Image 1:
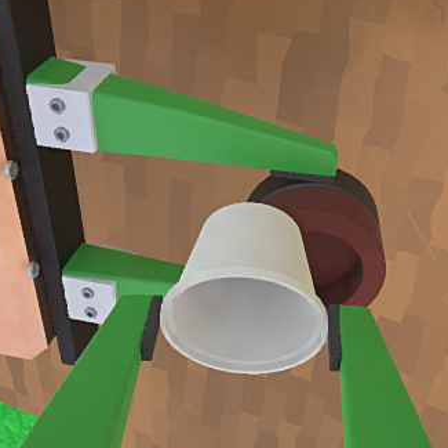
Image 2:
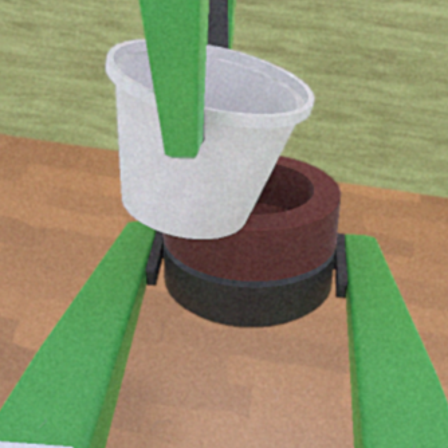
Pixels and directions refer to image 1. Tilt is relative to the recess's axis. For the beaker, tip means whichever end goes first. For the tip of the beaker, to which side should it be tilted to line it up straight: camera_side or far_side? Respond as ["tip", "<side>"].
["tip", "far_side"]
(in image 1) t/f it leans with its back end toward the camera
false
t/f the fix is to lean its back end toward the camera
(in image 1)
true
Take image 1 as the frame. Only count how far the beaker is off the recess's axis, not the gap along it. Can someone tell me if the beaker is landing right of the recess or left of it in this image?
It's landing left of it.
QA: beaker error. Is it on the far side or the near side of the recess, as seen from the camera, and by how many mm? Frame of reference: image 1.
Near side, 12 mm
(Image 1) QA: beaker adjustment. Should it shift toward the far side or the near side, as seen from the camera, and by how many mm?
Far side, 12 mm
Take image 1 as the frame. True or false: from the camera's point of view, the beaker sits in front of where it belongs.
True
